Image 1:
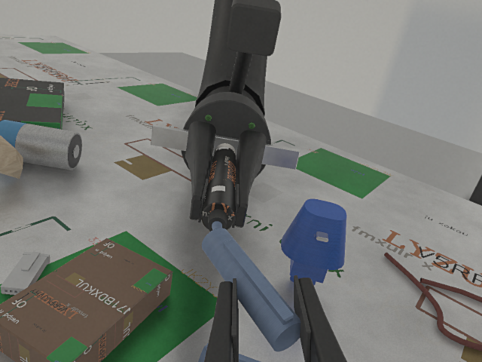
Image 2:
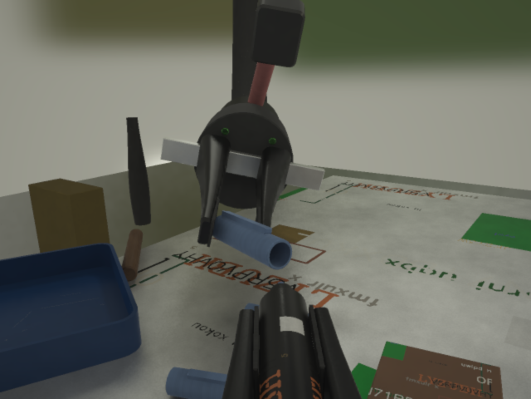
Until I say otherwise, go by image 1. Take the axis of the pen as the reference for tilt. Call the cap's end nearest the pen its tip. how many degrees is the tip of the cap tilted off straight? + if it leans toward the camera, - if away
+11.3°
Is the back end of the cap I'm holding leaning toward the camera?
No.
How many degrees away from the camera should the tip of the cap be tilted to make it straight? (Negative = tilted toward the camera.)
11.3°
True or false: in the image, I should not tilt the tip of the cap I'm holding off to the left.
True
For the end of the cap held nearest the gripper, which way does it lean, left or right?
right
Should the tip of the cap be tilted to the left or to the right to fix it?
The tip should be tilted to the right.
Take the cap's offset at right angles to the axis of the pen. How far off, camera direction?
4.1 mm too close to the camera.
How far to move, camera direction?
4.1 mm away from the camera.
